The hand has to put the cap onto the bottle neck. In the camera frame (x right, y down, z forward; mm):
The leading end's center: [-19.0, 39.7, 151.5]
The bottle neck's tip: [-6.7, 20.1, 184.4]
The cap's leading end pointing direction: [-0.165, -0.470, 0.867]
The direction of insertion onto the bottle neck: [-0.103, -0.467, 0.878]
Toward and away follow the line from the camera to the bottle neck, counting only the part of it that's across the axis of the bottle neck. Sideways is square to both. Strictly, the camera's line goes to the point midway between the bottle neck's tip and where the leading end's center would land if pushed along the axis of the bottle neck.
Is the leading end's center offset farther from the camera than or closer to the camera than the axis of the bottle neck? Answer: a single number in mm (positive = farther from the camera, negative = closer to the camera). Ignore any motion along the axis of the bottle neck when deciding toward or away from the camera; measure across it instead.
1.7
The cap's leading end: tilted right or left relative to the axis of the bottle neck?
Left
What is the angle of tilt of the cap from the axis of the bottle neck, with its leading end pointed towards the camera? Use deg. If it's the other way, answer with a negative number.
0
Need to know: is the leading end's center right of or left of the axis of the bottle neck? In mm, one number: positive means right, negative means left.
-16.1
